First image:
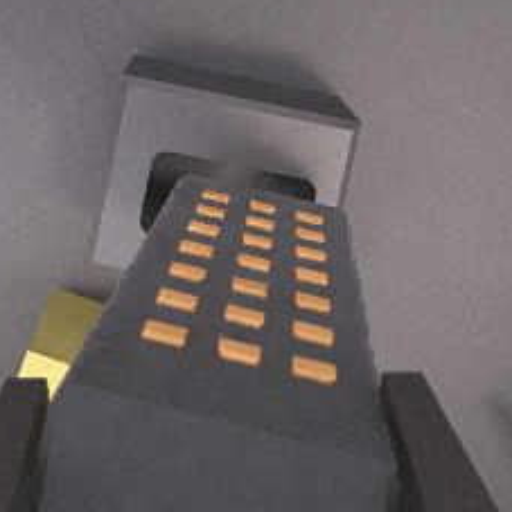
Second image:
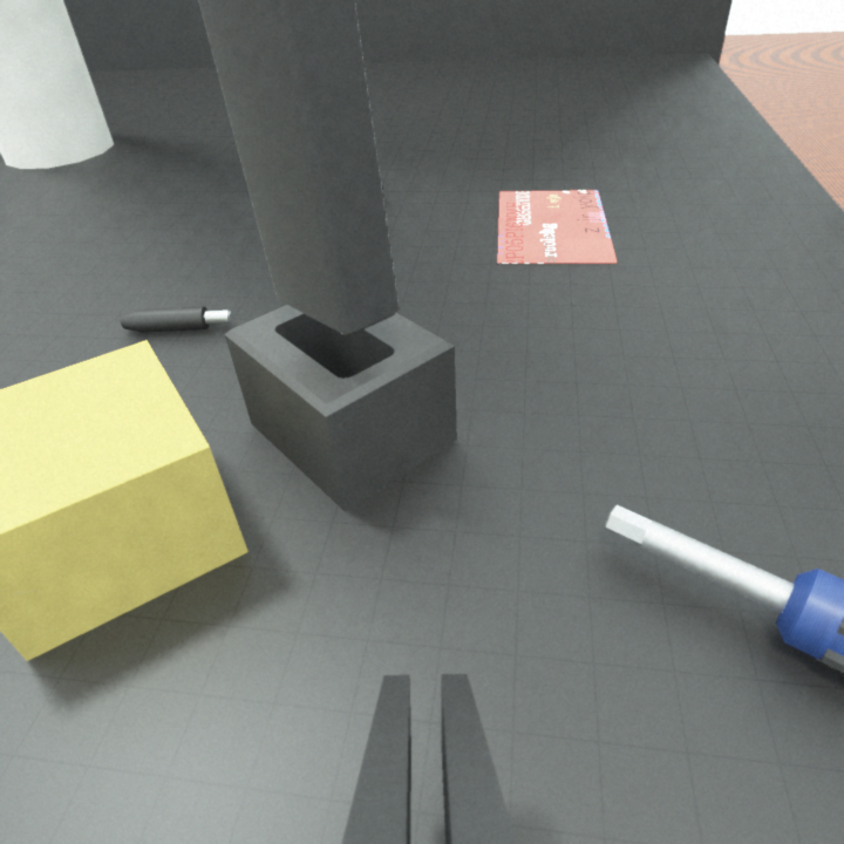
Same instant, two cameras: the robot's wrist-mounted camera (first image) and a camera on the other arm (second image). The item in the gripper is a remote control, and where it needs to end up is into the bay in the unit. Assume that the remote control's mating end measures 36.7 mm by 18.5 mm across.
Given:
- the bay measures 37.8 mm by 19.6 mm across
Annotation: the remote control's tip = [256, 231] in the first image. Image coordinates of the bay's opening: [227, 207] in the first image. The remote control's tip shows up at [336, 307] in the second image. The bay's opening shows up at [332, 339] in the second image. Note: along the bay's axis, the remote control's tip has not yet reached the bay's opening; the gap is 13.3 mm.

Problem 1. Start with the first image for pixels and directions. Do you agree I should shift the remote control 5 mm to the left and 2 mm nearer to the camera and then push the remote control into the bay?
Not yet. Swing the remote control's rear end 5.3° to the right and 2.7° further from the camera, pivoting on its leading end. Then make that move, and slide it straight in.
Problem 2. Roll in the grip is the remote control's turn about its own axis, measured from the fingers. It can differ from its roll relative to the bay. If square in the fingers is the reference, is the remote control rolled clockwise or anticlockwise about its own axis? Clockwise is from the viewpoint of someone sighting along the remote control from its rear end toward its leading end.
clockwise
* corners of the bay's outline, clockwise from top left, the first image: [154, 148], [319, 181], [301, 265], [136, 232]
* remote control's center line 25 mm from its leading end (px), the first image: [249, 267]
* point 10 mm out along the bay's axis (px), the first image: [229, 220]
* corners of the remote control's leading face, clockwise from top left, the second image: [281, 301], [326, 282], [396, 314], [348, 336]
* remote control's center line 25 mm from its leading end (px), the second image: [317, 216]
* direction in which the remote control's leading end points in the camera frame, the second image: [0.11, 0.81, 0.58]
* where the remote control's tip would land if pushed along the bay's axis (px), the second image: [343, 348]
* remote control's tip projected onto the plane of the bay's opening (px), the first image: [252, 213]
